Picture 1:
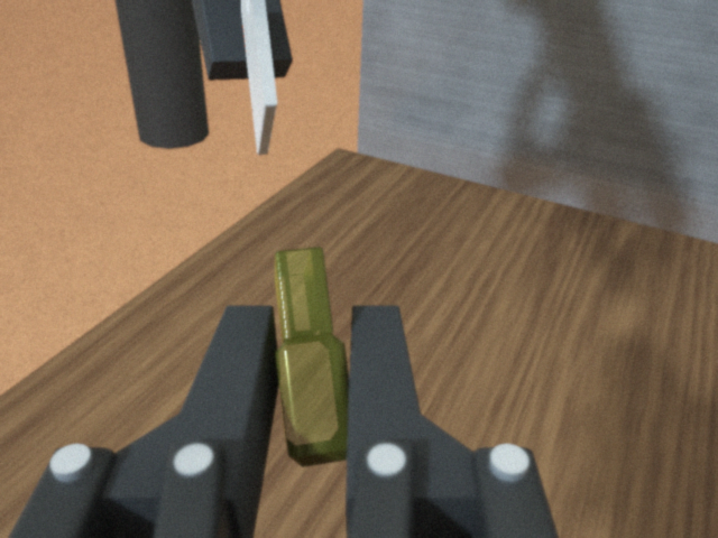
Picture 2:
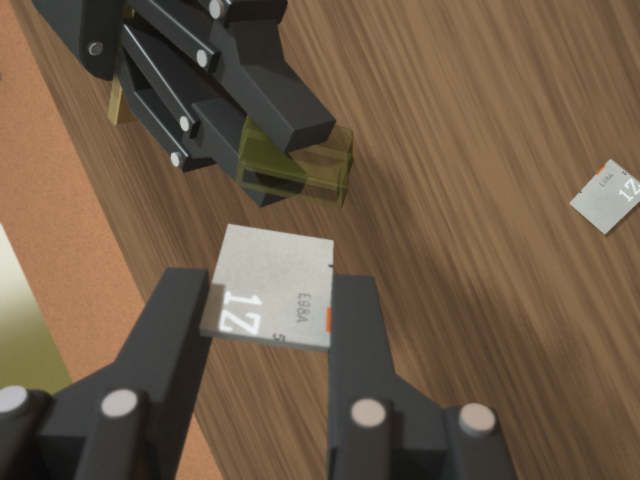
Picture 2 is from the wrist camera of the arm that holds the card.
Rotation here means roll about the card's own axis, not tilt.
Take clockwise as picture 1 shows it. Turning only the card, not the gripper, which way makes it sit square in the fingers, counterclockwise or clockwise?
Clockwise
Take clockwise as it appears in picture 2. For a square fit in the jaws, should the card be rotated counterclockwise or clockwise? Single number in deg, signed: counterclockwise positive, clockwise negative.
8
